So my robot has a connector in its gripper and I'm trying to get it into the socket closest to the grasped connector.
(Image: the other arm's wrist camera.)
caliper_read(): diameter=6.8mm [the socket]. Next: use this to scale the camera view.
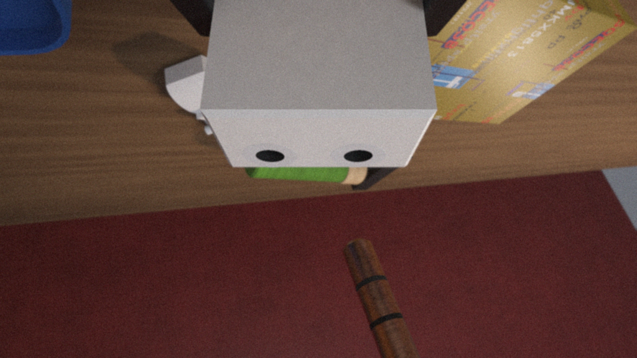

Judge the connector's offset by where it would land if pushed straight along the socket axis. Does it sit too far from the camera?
No.

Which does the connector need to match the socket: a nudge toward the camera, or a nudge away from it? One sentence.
It needs a nudge away from the camera.

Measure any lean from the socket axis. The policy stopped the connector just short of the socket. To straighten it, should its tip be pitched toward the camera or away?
Its tip should be pitched toward the camera.

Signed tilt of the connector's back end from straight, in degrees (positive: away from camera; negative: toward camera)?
-17°

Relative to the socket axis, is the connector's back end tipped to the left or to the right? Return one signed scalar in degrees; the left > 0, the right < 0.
-18

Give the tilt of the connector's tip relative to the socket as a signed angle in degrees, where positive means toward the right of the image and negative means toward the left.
-18°

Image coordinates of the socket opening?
(358, 156)

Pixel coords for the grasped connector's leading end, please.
(355, 244)

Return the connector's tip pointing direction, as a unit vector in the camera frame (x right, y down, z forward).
[-0.27, -0.73, 0.62]

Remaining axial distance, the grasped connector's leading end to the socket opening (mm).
21.2 mm

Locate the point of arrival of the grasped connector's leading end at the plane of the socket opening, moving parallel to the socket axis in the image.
(352, 153)

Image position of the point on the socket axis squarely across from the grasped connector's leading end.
(362, 245)
